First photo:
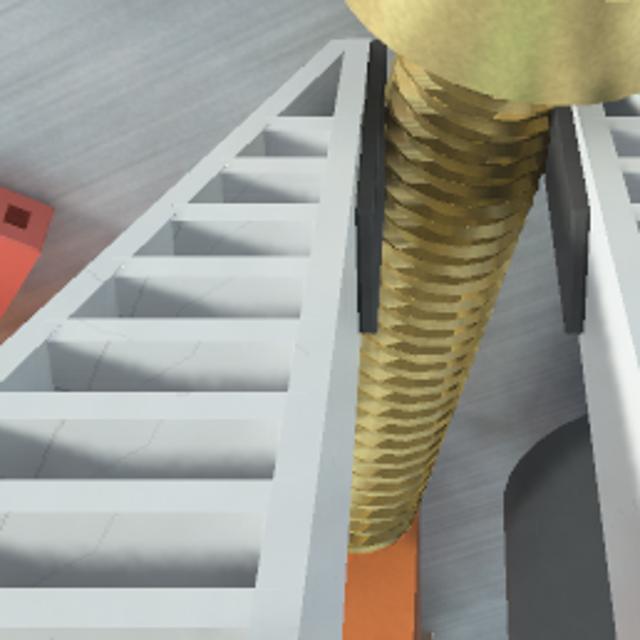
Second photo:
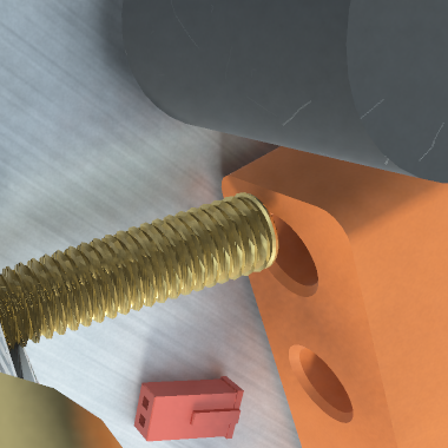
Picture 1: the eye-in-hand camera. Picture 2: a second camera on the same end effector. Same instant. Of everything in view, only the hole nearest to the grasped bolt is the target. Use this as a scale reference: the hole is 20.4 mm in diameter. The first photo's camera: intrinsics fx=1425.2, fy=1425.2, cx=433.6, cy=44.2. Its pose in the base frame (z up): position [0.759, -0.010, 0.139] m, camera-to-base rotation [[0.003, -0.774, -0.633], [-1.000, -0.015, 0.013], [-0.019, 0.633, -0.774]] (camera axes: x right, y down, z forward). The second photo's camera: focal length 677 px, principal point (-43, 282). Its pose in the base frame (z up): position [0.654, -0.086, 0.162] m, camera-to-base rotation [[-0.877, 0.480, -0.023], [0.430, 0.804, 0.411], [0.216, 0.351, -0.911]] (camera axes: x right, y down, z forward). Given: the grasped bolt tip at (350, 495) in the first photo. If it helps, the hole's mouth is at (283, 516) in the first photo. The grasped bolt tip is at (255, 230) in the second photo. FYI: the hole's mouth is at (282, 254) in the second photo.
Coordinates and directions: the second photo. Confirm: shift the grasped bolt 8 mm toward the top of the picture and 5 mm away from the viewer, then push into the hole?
Not yet. That move goes the wrong way. Tilt the grasped bolt's tail end 10 degrees toward the bottom of the picture and 6 degrees away from the viewer, pivoting on its tip. Shift the grasped bolt 8 mm toward the bottom of the picture and 5 mm away from the viewer. Then guide it straight in.
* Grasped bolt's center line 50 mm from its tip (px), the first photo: (423, 262)
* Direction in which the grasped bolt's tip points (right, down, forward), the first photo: [-0.21, 0.76, 0.61]
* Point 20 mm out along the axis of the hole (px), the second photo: (213, 292)
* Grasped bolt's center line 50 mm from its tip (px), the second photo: (64, 291)
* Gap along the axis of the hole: 5 mm
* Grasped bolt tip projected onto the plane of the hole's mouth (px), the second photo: (272, 220)
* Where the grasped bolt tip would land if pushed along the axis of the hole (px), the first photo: (351, 514)
